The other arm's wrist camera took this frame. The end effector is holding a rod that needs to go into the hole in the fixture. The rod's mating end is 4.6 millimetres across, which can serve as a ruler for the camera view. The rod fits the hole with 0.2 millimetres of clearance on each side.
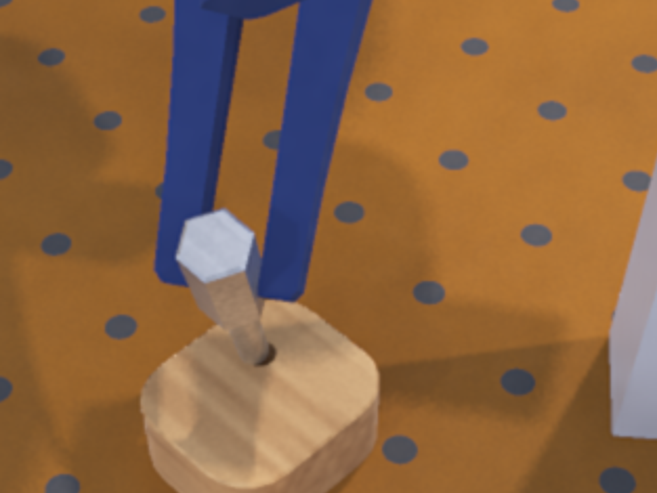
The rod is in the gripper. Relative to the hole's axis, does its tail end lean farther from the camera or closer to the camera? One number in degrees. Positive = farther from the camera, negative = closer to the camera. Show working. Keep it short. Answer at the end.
Lower end at (253, 349)
30 mm back along its center line: (226, 277)
If it were straight, that would be at (242, 202)
The difference has a component of 61.2 px closer to the camera
At about 5.6 px/mm, that's 61.2 / 5.6 = 10.9 mm
Its tail end leans asin(10.9 / 30) = 21° that way, so its lower end points farther from the camera
Answer: -21
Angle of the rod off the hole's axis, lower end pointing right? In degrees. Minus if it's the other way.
+5
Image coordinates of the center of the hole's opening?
(260, 353)
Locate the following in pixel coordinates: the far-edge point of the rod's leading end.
(251, 335)
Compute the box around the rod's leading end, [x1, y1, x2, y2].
[238, 335, 268, 364]
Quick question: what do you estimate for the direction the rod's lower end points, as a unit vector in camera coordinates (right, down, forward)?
[0.10, 0.23, 0.97]
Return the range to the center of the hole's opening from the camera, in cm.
19.4 cm
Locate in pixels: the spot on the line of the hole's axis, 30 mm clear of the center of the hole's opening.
(250, 207)
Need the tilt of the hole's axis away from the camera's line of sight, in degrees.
40°
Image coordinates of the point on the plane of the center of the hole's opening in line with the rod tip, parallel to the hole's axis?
(253, 354)
